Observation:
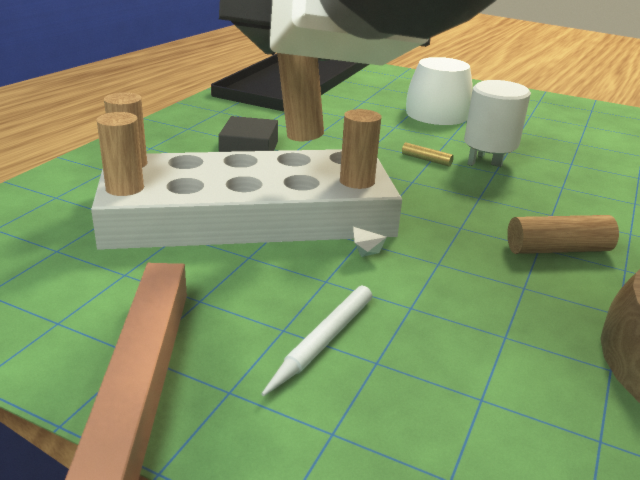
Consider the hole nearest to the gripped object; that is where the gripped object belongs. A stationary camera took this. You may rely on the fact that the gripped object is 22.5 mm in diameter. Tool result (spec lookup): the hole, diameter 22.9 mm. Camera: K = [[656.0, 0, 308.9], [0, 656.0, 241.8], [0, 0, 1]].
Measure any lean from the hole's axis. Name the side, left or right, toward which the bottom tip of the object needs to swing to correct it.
left
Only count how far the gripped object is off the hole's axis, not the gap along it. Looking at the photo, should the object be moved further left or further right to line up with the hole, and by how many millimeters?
Further left, 1 mm
